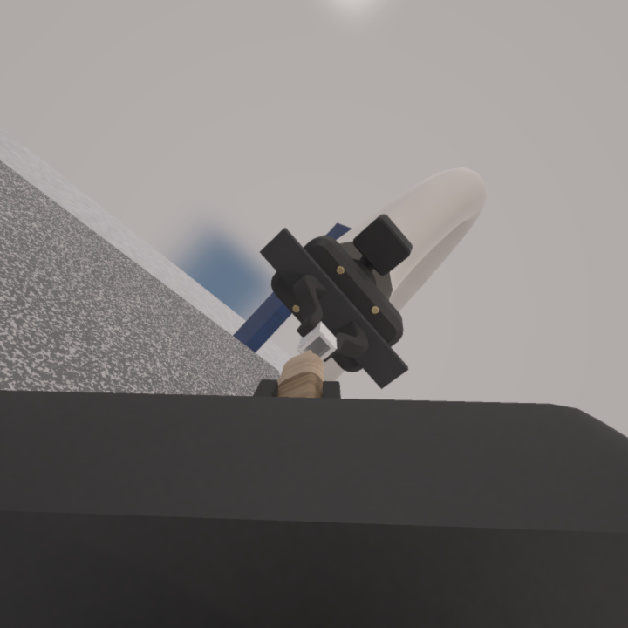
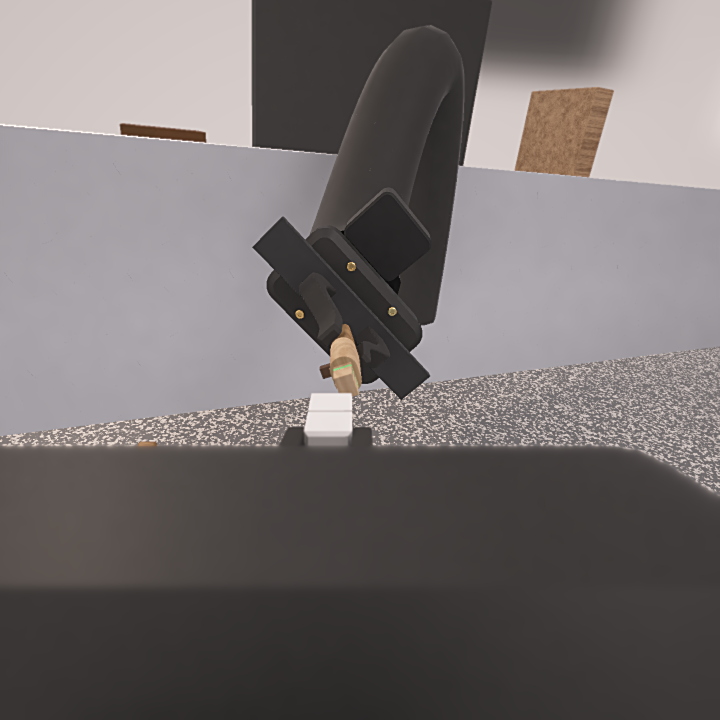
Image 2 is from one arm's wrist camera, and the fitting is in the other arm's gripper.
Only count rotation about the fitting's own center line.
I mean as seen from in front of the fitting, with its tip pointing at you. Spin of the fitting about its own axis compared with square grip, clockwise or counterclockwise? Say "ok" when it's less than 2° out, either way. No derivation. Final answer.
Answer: Clockwise
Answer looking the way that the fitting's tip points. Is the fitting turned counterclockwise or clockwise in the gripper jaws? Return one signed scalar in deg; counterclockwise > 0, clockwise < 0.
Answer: 25
